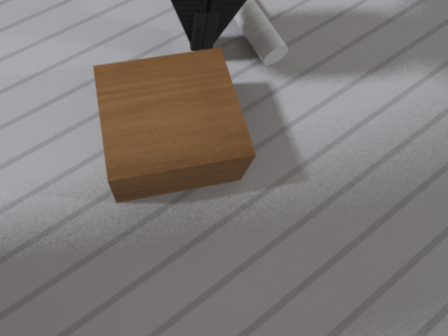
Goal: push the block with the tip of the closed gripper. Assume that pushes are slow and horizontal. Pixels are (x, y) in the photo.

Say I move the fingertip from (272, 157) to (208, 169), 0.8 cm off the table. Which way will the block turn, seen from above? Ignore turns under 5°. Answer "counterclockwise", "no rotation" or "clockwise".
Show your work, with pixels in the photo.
In the photo, it goes mostly left.
The center of mass is at (169, 124). Projected to the push's height, it's at (168, 132).
The push's line passes below the center of mass.
Pushing left, below the center of mass, turns it clockwise.
Answer: clockwise
